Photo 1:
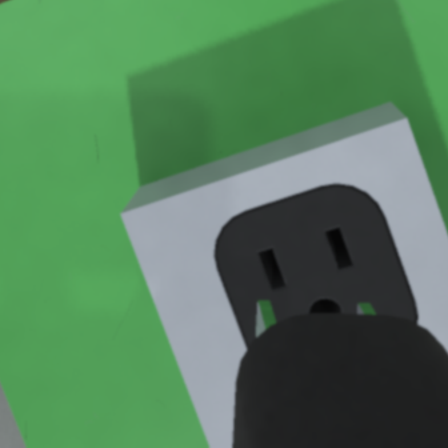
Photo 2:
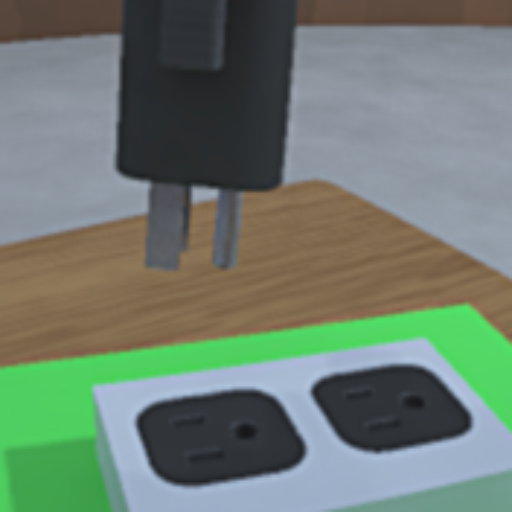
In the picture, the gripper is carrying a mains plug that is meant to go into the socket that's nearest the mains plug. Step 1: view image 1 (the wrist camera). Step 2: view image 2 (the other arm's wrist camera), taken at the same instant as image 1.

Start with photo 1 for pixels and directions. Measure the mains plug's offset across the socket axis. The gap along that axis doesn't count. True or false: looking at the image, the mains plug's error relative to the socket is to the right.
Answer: False

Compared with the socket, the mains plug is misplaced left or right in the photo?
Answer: Left

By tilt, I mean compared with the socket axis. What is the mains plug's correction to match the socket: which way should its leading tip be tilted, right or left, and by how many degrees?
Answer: Right, 8 degrees

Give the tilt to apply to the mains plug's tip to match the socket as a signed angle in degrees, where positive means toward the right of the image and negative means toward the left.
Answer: +8°

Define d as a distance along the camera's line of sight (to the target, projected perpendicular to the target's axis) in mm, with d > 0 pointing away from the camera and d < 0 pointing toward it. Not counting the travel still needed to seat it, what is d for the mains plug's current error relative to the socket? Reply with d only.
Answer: -6.1

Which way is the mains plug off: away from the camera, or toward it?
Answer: toward

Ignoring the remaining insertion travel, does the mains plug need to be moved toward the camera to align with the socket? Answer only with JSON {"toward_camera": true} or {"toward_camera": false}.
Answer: {"toward_camera": false}

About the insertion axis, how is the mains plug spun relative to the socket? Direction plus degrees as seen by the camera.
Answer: CW 23°

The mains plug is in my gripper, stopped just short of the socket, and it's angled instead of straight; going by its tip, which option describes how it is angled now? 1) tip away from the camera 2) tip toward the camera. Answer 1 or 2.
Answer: 2
